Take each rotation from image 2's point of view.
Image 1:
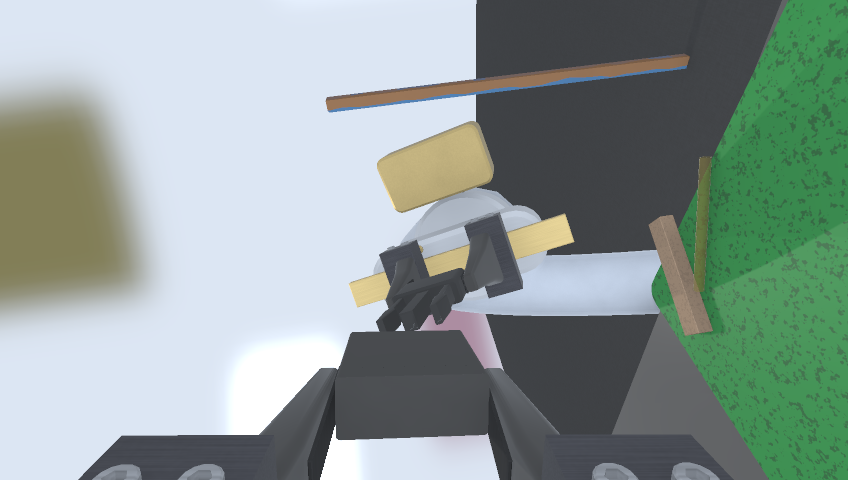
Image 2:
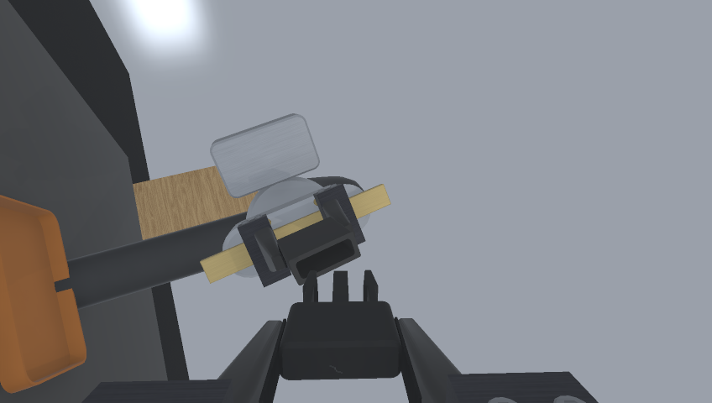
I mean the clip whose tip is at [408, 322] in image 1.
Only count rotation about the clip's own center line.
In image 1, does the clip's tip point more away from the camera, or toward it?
Toward
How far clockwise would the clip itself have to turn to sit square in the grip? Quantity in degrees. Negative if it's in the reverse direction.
0.0
